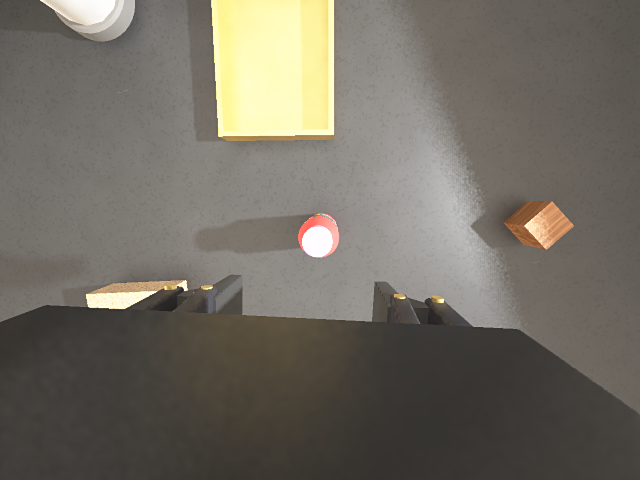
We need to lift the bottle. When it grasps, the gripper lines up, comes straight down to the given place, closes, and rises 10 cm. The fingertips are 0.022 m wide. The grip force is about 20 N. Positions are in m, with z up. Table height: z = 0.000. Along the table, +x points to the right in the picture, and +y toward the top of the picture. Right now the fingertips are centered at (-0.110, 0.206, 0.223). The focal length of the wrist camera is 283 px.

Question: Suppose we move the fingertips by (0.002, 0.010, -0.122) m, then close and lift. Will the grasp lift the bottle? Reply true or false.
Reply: true

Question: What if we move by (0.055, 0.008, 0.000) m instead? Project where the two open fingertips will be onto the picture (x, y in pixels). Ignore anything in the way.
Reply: (348, 281) and (484, 287)

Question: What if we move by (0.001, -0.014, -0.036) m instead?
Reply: (261, 297) and (365, 302)

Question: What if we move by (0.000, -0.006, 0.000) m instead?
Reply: (242, 305) and (372, 312)
